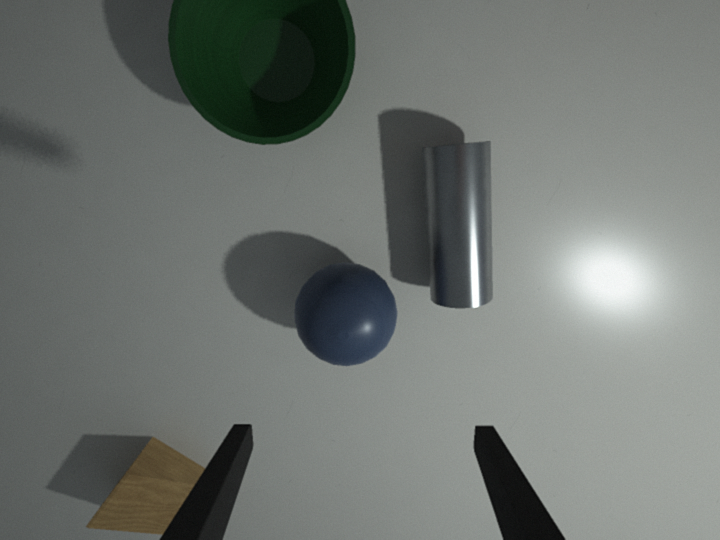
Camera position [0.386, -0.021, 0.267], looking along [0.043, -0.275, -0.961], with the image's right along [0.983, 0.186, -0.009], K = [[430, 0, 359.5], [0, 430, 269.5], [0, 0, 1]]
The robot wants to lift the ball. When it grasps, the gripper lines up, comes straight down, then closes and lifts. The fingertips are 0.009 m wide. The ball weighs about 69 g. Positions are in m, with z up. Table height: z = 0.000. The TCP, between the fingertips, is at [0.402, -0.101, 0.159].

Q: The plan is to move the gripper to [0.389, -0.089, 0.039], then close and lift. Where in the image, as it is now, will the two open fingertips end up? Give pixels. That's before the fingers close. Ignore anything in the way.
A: [286, 271] and [403, 271]

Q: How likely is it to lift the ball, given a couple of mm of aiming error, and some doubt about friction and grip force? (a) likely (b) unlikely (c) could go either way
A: b
